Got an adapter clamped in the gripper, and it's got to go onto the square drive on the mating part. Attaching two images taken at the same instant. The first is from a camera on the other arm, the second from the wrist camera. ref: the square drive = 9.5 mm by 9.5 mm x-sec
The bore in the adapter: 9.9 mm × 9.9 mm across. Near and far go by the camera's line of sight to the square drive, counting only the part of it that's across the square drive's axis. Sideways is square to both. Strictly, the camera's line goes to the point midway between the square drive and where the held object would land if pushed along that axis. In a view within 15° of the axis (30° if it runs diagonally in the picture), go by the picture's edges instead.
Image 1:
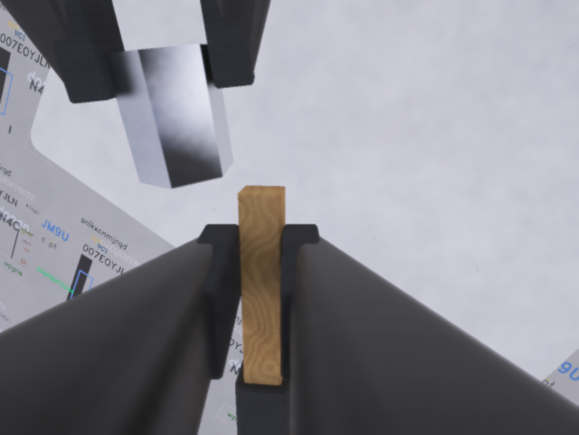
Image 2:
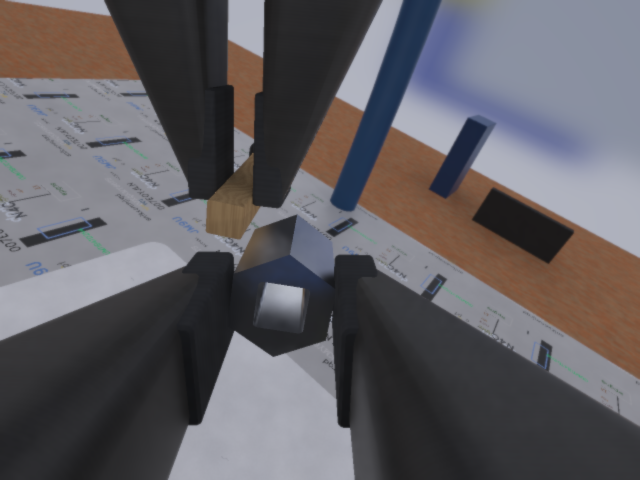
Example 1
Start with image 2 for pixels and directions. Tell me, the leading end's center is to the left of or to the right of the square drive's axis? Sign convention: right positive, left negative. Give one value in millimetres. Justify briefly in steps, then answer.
Leading end at (290,255), square drive at (224,220)
Gap along the axis ≈ 2.7 mm
Pushed straight on, it lands at (292,250)
Its miss has a component of 74.2 px right
Scale that way ≈ 3.9 px/mm
Offset = 74.2 / 3.9 = 19.0 mm
Answer: +19.0
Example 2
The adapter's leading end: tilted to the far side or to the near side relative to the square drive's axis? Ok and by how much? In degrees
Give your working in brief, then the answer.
If it were straight, the adapter would be seen about 31° from end-on
It's seen about 22° from end-on
Its tail end leans 31 - 22 = 9° to the near side, so its leading end points to the far side
Answer: 9 deg to the far side
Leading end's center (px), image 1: (189,172)
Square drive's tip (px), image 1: (262,189)
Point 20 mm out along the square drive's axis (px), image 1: (261,96)
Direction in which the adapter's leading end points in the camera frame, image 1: [0.09, 0.90, 0.42]
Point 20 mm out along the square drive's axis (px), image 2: (194,259)
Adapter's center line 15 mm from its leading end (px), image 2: (285,281)
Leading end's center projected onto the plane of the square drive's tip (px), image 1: (190,183)
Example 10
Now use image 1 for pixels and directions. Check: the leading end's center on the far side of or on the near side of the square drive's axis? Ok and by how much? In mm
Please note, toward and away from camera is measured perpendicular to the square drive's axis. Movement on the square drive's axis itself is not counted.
9.5 mm to the far side
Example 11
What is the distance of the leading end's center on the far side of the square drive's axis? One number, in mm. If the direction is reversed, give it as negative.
+9.5
